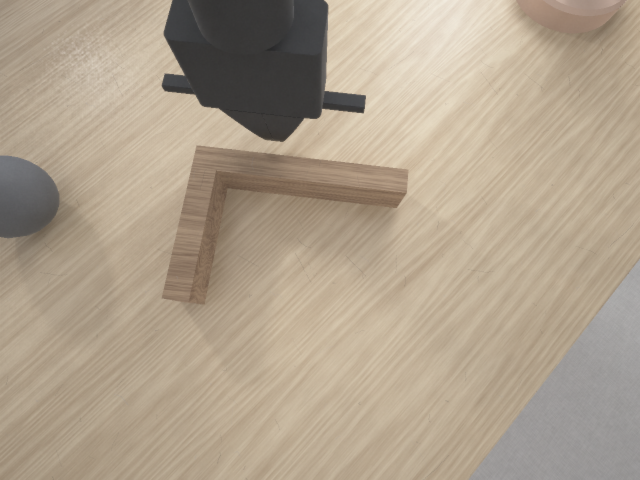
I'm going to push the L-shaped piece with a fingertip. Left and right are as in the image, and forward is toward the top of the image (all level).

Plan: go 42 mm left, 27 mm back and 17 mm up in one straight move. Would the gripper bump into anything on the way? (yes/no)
yes
